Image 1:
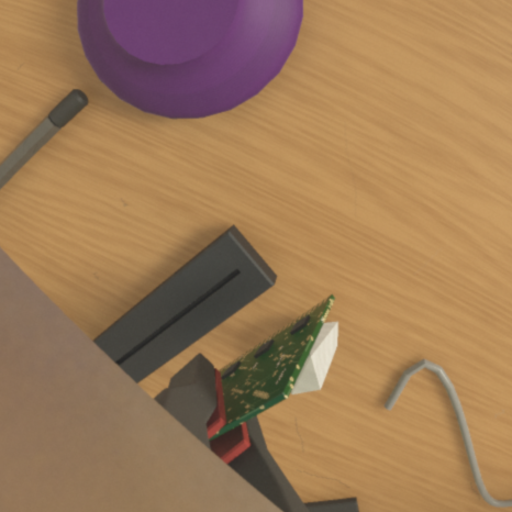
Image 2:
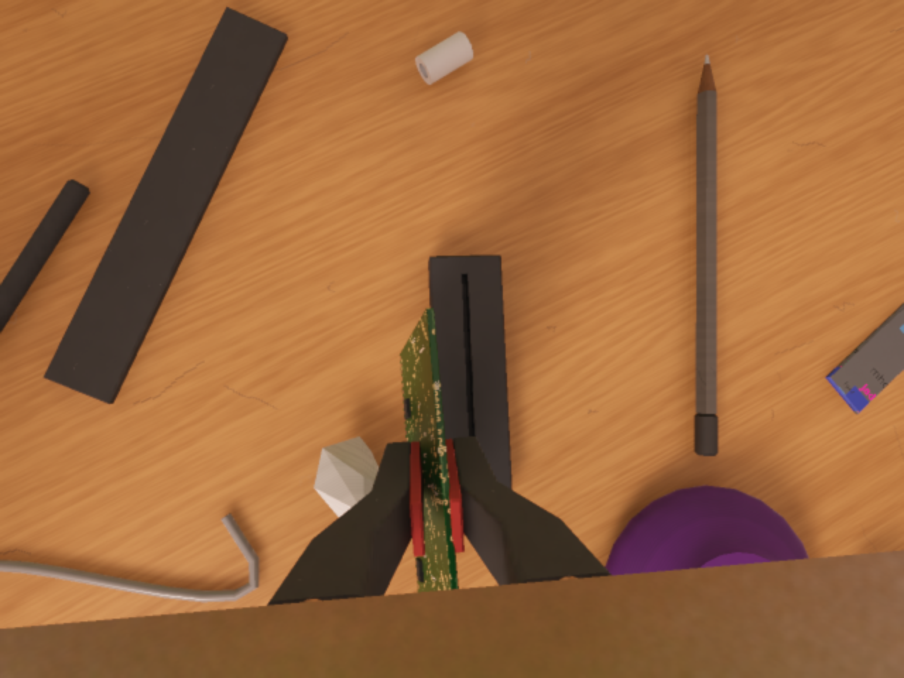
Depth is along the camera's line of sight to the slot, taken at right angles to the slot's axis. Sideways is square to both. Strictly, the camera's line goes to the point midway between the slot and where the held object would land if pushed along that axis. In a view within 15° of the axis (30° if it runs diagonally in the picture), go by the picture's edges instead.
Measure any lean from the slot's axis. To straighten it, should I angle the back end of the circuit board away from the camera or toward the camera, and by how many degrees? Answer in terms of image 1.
Toward the camera, 5 degrees
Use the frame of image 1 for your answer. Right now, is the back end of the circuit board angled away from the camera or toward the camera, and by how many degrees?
Away from the camera, 5 degrees
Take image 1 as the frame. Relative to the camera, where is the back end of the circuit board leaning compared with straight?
Away from the camera
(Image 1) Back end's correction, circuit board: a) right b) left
a
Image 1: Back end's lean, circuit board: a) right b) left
b
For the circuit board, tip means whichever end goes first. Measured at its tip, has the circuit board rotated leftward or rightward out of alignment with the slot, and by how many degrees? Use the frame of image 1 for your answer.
Rightward, 9°
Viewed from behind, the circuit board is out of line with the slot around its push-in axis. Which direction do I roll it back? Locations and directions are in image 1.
Clockwise
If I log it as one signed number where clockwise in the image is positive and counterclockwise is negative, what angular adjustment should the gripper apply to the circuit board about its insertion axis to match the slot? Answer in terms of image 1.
2°
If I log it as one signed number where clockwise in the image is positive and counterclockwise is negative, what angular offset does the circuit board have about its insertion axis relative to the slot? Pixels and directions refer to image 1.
-2°
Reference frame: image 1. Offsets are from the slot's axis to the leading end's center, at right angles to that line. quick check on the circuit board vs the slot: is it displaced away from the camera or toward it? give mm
toward the camera, 15 mm
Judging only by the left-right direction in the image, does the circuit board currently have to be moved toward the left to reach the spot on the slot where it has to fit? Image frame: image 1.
Yes
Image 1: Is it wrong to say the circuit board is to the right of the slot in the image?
No
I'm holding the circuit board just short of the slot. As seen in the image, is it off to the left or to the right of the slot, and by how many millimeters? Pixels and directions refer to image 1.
To the right, 30 mm
